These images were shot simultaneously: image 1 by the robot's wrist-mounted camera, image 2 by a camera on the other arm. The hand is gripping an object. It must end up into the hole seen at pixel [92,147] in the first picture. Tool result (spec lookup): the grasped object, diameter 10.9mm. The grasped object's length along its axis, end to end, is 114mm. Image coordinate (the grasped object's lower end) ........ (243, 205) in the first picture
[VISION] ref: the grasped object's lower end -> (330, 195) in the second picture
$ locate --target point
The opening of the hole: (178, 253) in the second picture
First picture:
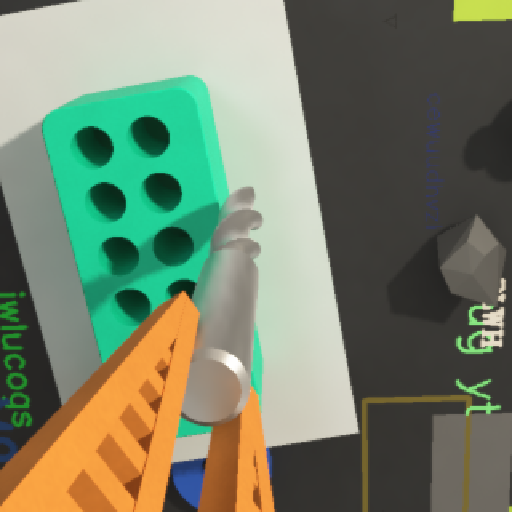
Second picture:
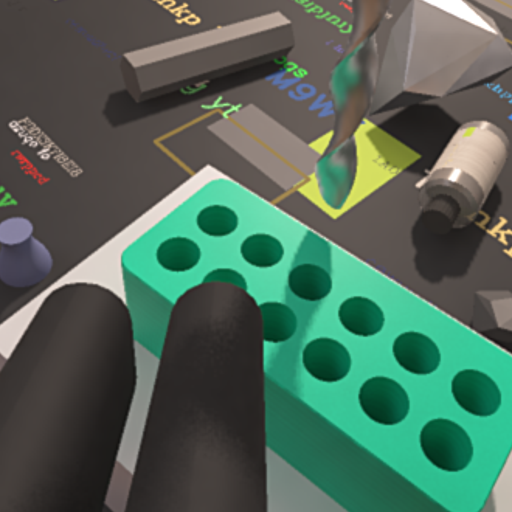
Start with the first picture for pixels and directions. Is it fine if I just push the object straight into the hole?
Not yet. Tilt the object's rear end 2 deg toward the bottom of the picture, pivoting on its leading end. Move the object 40 mm to the left and 14 mm toward the top of the picture. Then slide it straight in.
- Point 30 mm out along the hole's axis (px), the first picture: (64, 171)
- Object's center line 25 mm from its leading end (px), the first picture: (239, 228)
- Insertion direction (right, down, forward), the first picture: [0.00, -0.27, 0.96]
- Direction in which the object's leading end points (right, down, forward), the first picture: [0.00, -0.23, 0.97]
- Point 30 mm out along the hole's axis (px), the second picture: (177, 169)
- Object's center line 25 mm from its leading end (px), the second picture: (344, 122)
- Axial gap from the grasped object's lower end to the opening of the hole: 8 mm
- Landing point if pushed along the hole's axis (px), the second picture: (325, 214)
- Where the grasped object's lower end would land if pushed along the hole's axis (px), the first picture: (244, 198)
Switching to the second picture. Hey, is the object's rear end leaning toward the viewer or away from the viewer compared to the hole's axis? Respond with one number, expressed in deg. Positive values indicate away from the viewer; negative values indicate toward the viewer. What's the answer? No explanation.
1
